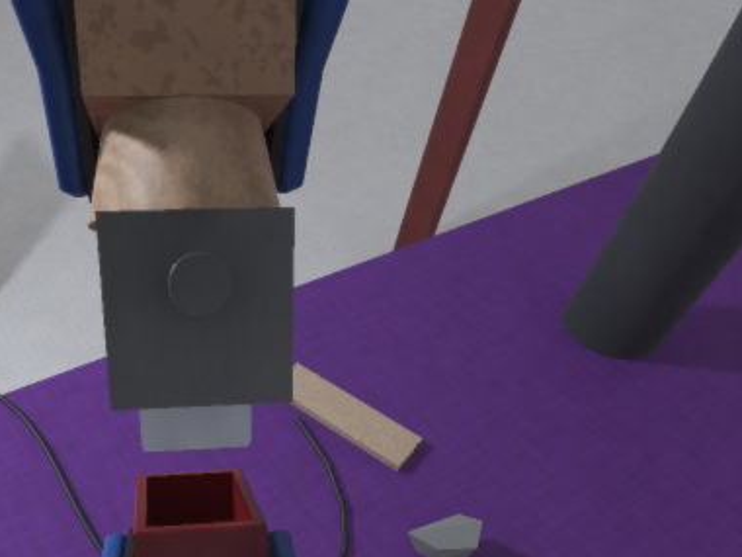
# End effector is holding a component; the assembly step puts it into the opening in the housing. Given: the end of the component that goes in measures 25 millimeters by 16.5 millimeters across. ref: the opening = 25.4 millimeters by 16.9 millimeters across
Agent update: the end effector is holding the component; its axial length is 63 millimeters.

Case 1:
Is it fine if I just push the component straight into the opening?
Yes. It's lined up and straight, so slide it straight in.
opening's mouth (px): (194, 496)
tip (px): (191, 430)
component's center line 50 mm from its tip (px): (179, 97)
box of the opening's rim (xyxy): [145, 471, 253, 527]
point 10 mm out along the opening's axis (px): (192, 441)
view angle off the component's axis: 76 degrees
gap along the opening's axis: 11.9 mm
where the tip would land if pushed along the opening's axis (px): (194, 496)
